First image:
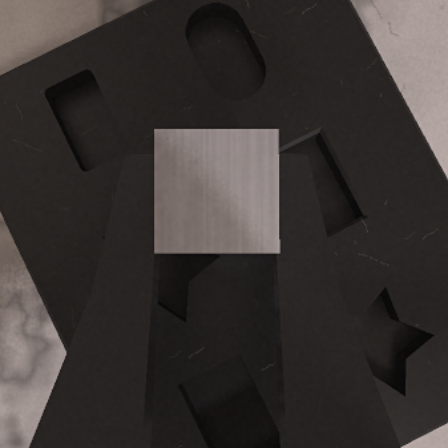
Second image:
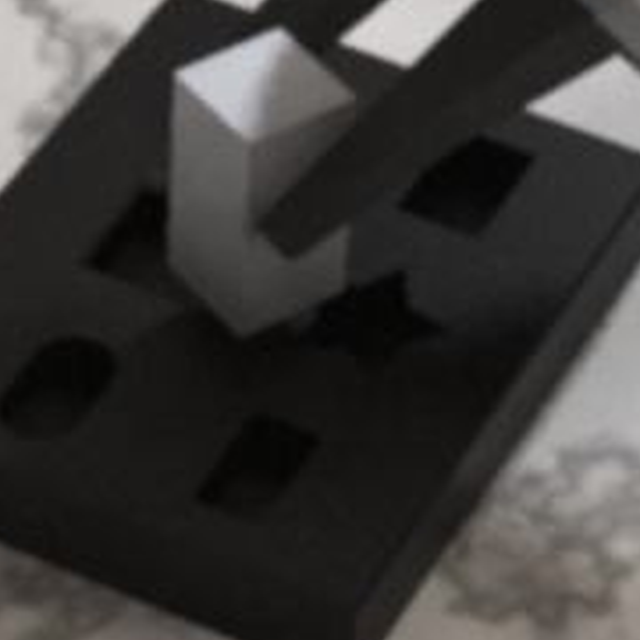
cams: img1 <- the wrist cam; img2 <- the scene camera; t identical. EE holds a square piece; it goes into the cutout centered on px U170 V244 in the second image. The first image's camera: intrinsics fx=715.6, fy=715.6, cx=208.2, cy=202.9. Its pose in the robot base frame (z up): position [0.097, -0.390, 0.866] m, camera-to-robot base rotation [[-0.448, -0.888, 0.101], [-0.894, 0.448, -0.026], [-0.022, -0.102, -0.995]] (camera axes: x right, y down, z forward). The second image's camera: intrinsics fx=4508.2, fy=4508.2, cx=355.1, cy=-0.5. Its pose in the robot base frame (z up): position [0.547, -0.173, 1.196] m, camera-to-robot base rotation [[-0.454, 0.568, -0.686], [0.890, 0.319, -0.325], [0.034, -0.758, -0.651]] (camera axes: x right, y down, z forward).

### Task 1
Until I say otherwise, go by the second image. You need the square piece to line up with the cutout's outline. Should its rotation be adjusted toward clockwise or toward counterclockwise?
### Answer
It should be adjusted toward counterclockwise.
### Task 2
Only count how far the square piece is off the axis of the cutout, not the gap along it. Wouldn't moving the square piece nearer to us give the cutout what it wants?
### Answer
No
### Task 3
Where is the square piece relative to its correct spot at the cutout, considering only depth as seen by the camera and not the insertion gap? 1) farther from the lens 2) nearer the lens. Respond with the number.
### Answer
2
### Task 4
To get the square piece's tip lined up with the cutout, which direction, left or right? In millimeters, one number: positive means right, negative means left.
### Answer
-13.1
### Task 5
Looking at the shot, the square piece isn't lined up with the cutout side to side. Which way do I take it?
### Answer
Left
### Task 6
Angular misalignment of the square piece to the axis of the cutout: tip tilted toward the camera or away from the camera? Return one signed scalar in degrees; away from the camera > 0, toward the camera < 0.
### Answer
-2
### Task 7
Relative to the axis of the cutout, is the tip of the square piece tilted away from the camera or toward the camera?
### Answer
Toward
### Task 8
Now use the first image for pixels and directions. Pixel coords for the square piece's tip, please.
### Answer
(215, 206)
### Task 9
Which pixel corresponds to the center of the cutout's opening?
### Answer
(299, 194)
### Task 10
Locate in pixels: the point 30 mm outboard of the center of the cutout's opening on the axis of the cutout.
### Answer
(318, 173)
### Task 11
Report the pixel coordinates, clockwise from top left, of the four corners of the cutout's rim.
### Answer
(236, 173), (320, 131), (364, 214), (279, 257)
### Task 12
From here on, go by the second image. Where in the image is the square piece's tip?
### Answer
(255, 277)
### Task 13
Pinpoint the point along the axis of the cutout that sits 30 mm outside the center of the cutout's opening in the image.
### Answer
(172, 99)
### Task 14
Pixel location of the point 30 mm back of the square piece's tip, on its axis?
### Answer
(263, 126)
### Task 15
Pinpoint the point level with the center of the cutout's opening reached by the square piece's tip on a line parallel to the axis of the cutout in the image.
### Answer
(255, 303)
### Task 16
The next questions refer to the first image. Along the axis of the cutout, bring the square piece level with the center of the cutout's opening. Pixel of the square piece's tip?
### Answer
(215, 209)
